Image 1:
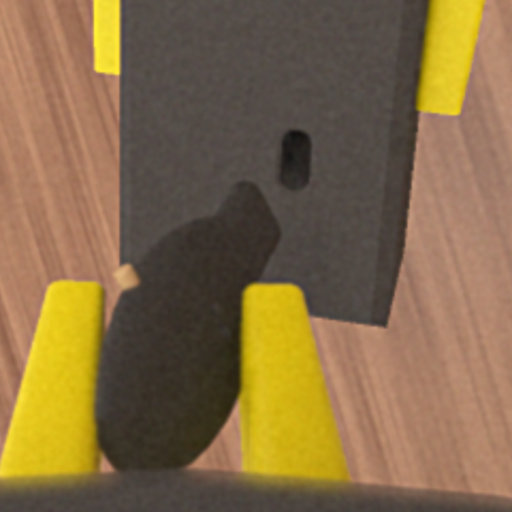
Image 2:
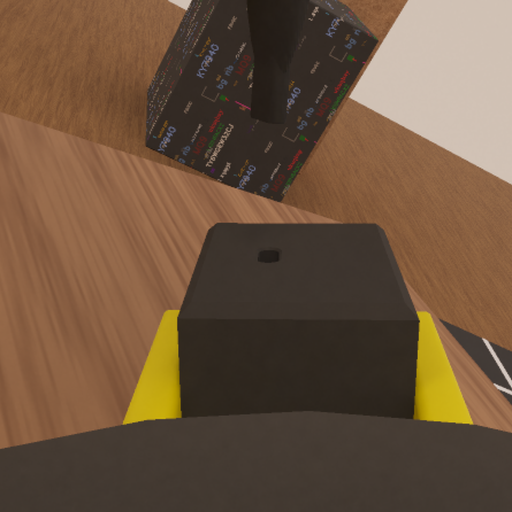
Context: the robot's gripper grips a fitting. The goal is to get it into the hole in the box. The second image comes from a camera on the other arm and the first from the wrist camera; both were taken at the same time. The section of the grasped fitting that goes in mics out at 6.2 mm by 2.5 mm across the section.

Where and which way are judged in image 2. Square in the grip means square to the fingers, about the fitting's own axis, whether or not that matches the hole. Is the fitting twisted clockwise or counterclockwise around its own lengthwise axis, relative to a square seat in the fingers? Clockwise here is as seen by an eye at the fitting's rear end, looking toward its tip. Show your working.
Across its tip, its midline runs from (258, 120) to (276, 120)
Square in the fingers, that would run from (257, 119) to (278, 120)
So it's rolled about 31° counterclockwise
Answer: counterclockwise
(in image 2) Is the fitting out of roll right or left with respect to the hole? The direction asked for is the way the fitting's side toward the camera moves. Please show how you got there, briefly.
Across its tip, its midline runs from (258, 120) to (276, 120)
Matched to the hole, that would run from (257, 119) to (278, 120)
So it's rolled about 31° right
Answer: right
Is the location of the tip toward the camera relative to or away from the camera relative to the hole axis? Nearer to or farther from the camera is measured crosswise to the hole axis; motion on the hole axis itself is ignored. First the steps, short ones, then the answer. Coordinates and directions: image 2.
Image 2: tip at (267, 120), hole at (268, 254)
Image 1: tip at (257, 211), hole at (295, 162)
Let g be the gap along the axis, d the offset away from image 2's camera, and s the offset to the right in image 2
s ≈ 0.0 mm
In image 2 it looks 16.2 mm out along the axis: 0.96 g + 0.3 d = 16.2
In image 1 it looks 4.8 mm out along the axis: 0.5 g + 0.83 d + 0.24 s = 4.8
Solving: g = 18.6 mm, d = -5.4 mm
Answer: toward
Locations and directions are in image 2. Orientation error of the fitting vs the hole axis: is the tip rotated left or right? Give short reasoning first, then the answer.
Tip at (267, 120)
10 mm back along its center line: (274, 33)
If it were straight, that would be at (267, 33)
The difference has a component of 6.7 px right
At about 8.62 px/mm, that's 6.7 / 8.62 = 0.8 mm
Its rear end leans asin(0.8 / 10) = 5° that way, so its tip points left
Answer: left
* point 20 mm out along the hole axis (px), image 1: (251, 276)
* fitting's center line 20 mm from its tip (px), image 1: (179, 349)
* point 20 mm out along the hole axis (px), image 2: (267, 102)
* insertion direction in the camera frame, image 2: [0.01, 0.94, 0.33]
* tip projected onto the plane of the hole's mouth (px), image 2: (268, 266)
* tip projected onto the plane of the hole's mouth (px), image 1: (297, 110)
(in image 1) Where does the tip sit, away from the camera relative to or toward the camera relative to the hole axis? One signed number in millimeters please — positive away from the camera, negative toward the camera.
-5.1
